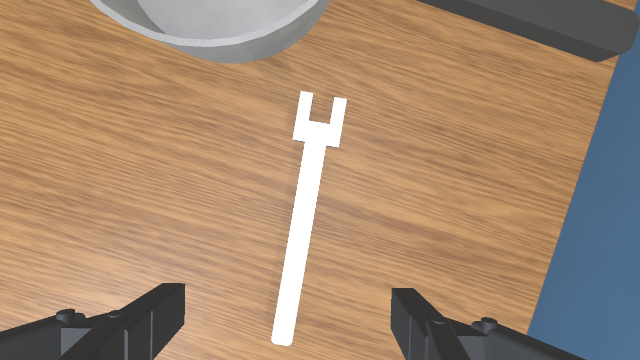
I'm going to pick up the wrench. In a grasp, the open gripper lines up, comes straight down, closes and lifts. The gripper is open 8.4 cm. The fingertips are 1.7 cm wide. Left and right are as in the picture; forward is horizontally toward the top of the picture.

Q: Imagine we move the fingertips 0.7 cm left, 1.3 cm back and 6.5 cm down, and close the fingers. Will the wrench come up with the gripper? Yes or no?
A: No

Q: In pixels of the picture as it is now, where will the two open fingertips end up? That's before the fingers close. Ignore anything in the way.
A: (214, 284) and (355, 287)

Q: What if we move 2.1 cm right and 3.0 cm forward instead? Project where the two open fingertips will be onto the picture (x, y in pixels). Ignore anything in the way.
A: (237, 229) and (443, 233)

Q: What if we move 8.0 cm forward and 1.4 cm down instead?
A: (195, 111) and (385, 117)

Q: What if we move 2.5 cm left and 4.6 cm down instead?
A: (169, 272) and (325, 275)

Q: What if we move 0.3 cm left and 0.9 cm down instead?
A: (187, 295) and (380, 299)
